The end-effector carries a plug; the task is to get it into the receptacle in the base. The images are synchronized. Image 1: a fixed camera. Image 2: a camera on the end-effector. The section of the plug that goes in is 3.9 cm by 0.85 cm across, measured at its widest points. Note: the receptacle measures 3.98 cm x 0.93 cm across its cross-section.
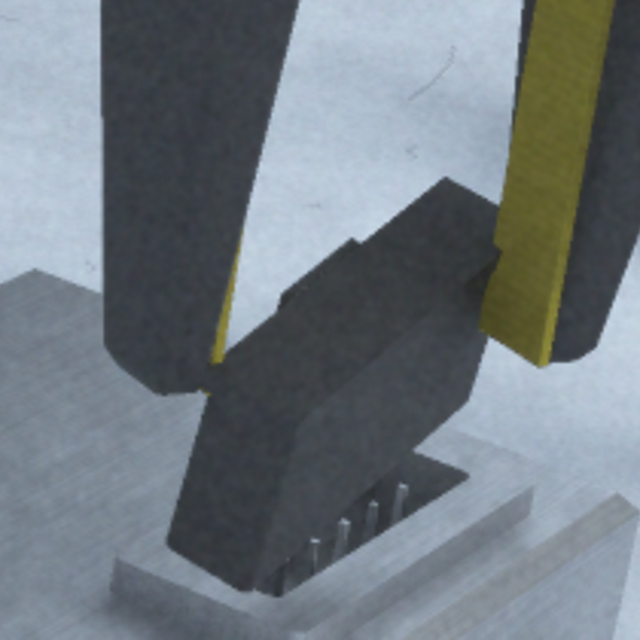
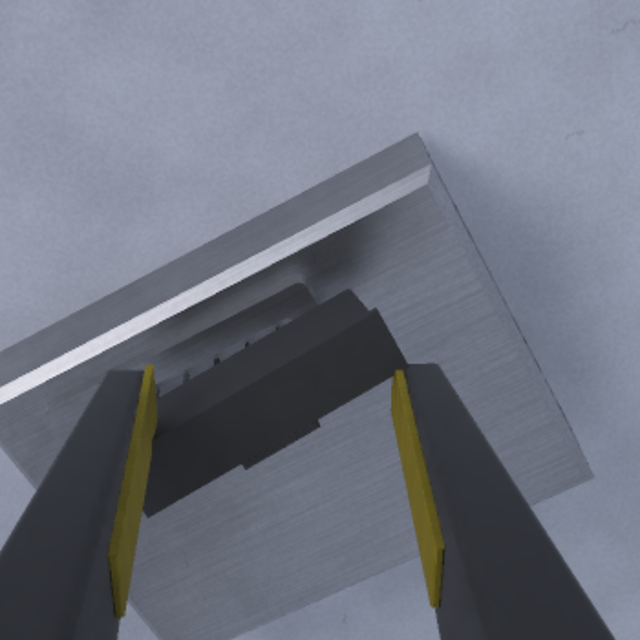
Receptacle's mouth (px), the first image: (332, 516)
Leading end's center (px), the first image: (320, 471)
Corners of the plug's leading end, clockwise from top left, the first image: (160, 546), (388, 354), (471, 400), (246, 598)
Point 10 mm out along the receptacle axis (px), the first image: (353, 415)
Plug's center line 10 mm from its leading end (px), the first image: (347, 383)
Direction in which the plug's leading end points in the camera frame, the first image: [-0.12, 0.85, 0.52]
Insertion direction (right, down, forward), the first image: [-0.12, 0.95, 0.28]
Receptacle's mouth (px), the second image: (198, 391)
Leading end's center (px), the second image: (252, 374)
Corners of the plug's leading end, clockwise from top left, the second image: (126, 415), (350, 286), (376, 333), (155, 461)
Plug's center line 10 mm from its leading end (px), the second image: (257, 393)
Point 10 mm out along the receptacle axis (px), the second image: (194, 425)
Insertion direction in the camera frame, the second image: [-0.03, -0.42, 0.91]
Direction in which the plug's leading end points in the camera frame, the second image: [-0.12, -0.18, 0.98]
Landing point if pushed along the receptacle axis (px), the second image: (253, 345)
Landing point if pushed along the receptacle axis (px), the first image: (301, 567)

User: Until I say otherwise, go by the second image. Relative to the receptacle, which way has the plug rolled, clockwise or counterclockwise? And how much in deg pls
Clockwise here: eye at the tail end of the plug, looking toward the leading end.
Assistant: 1° clockwise

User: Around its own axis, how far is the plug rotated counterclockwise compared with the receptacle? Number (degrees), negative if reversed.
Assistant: -1

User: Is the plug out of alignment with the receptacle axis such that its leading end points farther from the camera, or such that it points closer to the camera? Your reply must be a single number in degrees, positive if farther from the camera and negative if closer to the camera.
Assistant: 15

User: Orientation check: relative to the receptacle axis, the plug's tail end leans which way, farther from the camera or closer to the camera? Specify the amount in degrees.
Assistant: 15° closer

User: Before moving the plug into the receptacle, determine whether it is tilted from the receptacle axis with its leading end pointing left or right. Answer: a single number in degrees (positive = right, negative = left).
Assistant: -4

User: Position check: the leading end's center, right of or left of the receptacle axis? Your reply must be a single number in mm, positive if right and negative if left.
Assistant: 8.2

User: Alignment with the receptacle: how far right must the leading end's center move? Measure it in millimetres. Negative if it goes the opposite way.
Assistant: -8.2

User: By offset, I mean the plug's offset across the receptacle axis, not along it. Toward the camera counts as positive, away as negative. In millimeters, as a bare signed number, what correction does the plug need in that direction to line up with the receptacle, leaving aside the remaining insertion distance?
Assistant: -9.5

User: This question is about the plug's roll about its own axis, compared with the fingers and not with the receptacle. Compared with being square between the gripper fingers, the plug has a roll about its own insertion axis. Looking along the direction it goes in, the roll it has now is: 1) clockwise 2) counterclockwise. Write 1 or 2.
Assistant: 2

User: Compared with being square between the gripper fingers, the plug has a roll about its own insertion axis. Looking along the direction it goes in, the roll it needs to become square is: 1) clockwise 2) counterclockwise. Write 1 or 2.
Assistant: 1

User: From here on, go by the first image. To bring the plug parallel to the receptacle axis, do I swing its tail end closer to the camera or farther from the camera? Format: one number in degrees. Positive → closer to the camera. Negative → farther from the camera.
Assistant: -15

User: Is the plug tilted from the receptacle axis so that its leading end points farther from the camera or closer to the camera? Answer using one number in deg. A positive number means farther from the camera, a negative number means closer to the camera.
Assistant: 15
